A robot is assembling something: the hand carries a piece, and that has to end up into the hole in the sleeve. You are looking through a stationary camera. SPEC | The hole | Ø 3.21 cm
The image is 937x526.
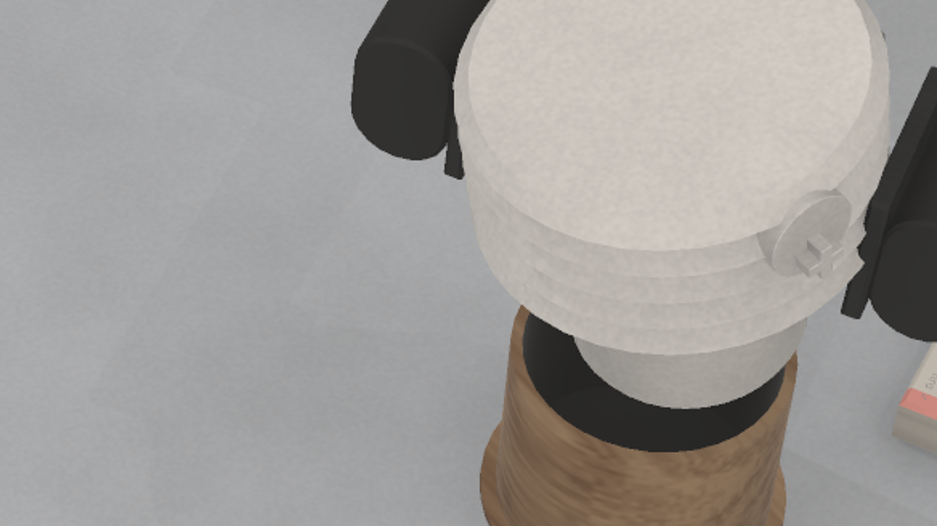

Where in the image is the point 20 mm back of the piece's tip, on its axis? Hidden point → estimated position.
(680, 213)
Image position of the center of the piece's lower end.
(689, 317)
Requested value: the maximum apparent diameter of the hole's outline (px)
264
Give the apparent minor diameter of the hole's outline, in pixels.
195
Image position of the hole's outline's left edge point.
(523, 330)
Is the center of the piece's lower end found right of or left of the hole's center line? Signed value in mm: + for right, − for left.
3.5
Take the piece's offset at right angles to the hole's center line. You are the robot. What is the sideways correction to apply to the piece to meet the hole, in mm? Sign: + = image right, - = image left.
-3.5 mm
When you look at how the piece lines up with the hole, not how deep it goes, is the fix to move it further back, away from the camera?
Yes
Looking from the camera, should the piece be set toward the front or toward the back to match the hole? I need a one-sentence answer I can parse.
It should be set toward the back.
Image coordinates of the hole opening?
(653, 350)
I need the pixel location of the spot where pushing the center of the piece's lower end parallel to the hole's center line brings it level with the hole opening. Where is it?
(681, 366)
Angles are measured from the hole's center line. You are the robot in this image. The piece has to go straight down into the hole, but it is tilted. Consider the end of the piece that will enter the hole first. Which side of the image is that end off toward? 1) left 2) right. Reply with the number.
2
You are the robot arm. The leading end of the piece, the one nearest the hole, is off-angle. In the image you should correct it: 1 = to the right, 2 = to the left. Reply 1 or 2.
2
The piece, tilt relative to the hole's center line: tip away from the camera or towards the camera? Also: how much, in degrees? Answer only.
6° away
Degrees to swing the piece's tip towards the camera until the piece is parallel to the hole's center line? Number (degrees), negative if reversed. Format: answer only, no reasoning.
6
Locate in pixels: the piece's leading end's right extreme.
(801, 325)
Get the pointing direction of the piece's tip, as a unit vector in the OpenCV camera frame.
[0.15, 0.58, 0.80]
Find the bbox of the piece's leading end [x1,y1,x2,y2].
[577, 229, 802, 408]
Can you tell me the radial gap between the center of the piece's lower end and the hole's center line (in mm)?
4.0
